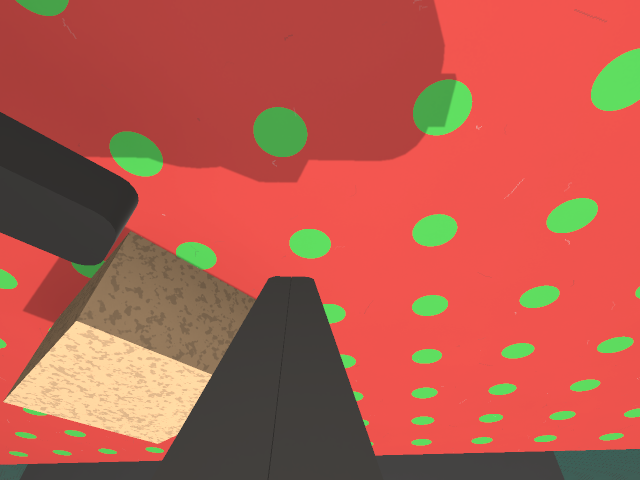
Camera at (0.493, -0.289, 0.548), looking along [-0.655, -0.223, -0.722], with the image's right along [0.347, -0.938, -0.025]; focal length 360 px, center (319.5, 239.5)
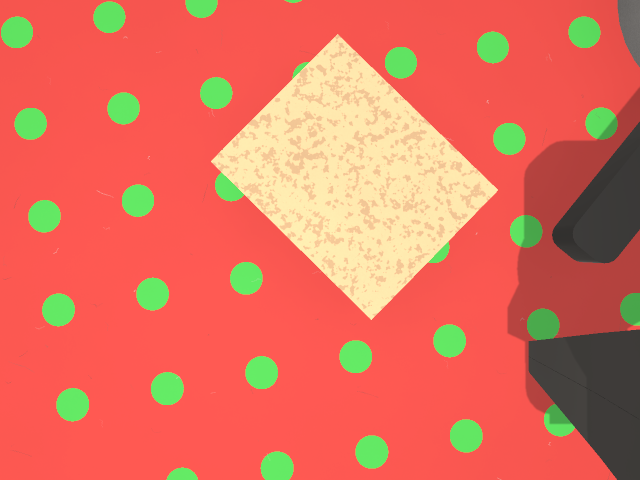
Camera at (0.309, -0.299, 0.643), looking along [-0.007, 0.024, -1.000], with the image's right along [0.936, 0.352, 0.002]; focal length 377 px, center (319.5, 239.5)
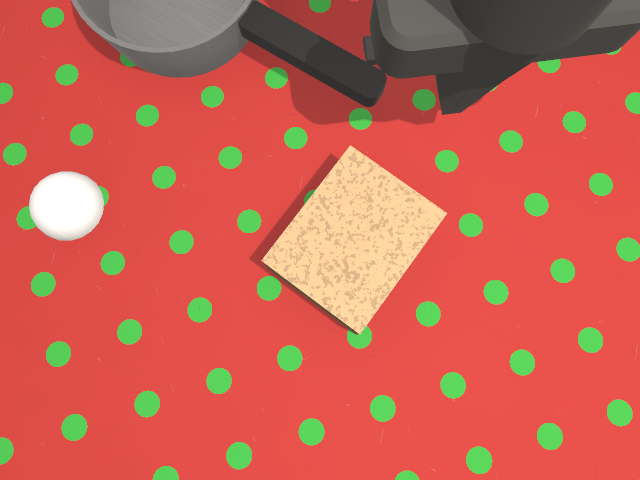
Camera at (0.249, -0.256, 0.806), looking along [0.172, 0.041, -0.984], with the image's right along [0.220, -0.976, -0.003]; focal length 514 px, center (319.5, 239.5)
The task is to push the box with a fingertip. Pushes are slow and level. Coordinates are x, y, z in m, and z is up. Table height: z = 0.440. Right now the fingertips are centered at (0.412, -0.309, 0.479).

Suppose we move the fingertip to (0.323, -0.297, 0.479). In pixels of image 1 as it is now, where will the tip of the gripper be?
(208, 391)

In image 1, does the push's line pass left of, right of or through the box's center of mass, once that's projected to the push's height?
Right of it

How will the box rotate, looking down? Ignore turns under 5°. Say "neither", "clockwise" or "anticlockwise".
clockwise
